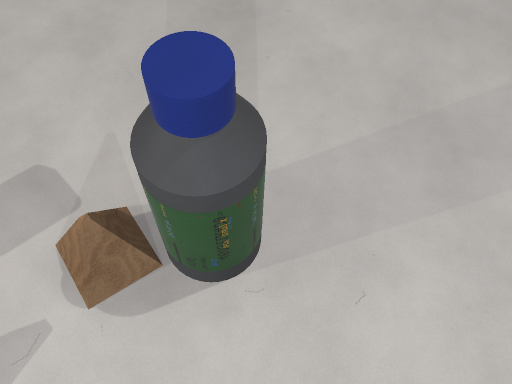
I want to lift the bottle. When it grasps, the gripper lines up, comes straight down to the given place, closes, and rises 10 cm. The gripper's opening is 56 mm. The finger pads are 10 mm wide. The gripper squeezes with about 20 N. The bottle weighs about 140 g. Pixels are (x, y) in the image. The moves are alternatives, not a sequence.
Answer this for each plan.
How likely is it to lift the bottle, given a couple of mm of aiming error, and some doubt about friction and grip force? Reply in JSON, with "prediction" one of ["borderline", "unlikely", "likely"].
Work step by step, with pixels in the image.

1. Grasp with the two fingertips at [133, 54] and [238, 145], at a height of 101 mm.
Way in: clear.
The fingers overlap it by 21 mm from their tips.
Width at the pads: 31 mm
Once gripped, the pads press on it about 20° from head-on.
Weight: about 140 g
Center of mass: [205, 184], 1 mm horizontally from the middle of where it's gripped
The pads can hold that.
Answer: {"prediction": "likely"}

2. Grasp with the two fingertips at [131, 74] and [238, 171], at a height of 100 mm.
Way in: clear.
The fingers overlap it by 22 mm from their tips.
Width at the pads: 29 mm
Once gripped, the pads press on it about 35° from head-on.
Weight: about 140 g
Center of mass: [205, 184], 6 mm horizontally from the middle of where it's gripped
The pads can hold that.
Answer: {"prediction": "likely"}

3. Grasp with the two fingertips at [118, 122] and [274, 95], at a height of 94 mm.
Way in: clear.
The fingers overlap it by 28 mm from their tips.
Width at the pads: 37 mm
Once gripped, the pads press on it about 35° from head-on.
Weight: about 140 g
Center of mass: [205, 184], 6 mm horizontally from the middle of where it's gripped
The pads can hold that.
Answer: {"prediction": "likely"}

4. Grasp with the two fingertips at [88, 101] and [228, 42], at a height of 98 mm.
Way in: clear.
Between the pads: nothing. They close 3 mm to the side of it.
Answer: {"prediction": "unlikely"}

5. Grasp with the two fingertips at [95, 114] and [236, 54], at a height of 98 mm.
Way in: clear.
The fingers overlap it by 25 mm from their tips.
They meet a corner or a slope.
That's too steep for friction to hold.
Answer: {"prediction": "unlikely"}

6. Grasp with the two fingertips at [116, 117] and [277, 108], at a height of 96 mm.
Way in: clear.
The fingers overlap it by 26 mm from their tips.
Width at the pads: 35 mm
Once gripped, the pads press on it about 35° from head-on.
Weight: about 140 g
Center of mass: [205, 184], 3 mm horizontally from the middle of where it's gripped
The pads can hold that.
Answer: {"prediction": "likely"}
